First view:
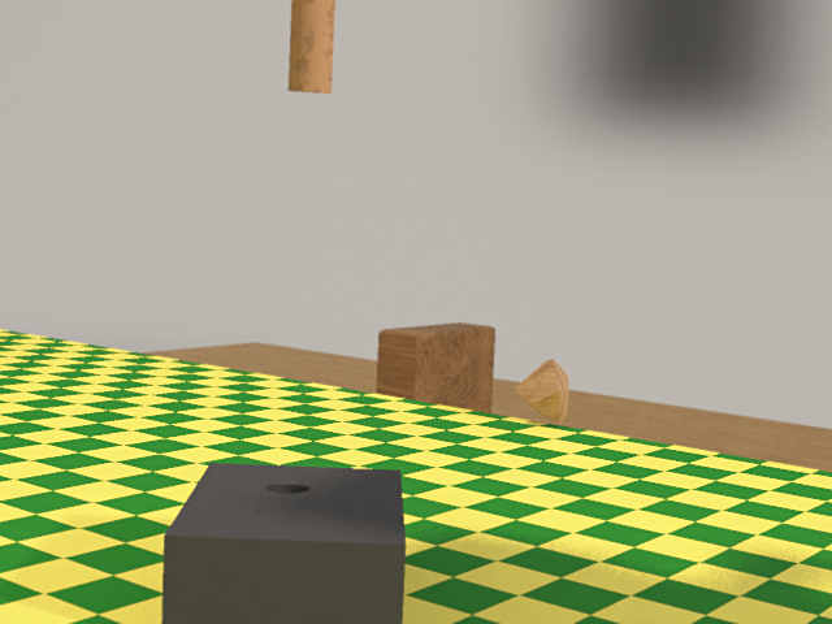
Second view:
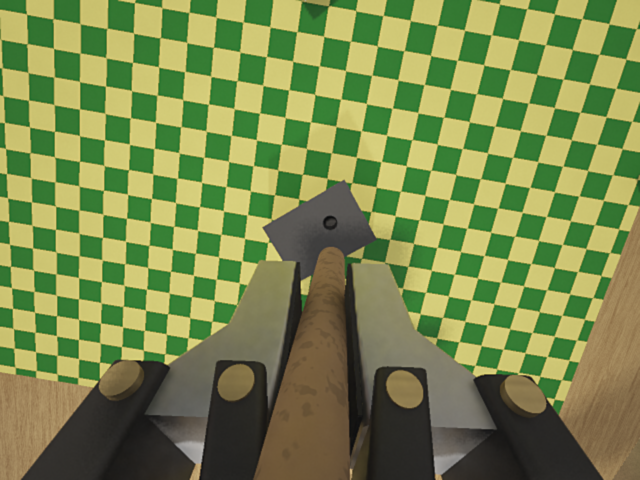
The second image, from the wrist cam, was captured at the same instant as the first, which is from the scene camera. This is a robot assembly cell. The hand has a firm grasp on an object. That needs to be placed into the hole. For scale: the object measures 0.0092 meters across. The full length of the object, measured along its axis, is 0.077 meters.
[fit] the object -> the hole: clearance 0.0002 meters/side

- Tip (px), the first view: [309, 92]
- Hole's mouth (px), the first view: [287, 487]
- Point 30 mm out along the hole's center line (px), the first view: [292, 352]
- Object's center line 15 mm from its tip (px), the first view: [312, 20]
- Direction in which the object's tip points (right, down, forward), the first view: [-0.06, 0.99, 0.16]
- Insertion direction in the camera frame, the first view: [-0.05, 0.99, 0.09]
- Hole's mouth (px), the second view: [330, 222]
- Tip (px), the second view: [331, 259]
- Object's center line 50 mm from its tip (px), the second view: [320, 342]
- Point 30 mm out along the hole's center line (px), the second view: [330, 229]
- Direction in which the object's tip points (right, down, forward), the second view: [0.08, -0.22, 0.97]
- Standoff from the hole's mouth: 86.2 mm
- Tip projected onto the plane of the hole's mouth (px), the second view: [328, 226]
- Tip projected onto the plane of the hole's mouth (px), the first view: [295, 490]
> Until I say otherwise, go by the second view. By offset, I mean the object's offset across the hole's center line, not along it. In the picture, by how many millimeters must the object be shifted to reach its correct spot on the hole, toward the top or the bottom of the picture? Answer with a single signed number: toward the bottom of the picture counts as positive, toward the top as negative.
-2.6 mm
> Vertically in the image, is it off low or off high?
Low
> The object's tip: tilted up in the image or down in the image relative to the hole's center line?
Up
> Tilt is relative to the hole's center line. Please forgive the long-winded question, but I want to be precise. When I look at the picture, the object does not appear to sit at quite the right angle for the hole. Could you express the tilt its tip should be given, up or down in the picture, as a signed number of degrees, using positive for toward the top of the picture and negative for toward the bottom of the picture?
-2°
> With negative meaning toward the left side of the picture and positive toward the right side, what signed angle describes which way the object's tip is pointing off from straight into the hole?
+3°
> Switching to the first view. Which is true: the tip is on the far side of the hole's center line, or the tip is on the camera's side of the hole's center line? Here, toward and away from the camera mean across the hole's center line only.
Camera's side
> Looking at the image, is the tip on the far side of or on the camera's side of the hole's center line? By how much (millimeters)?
Camera's side, 2.1 mm
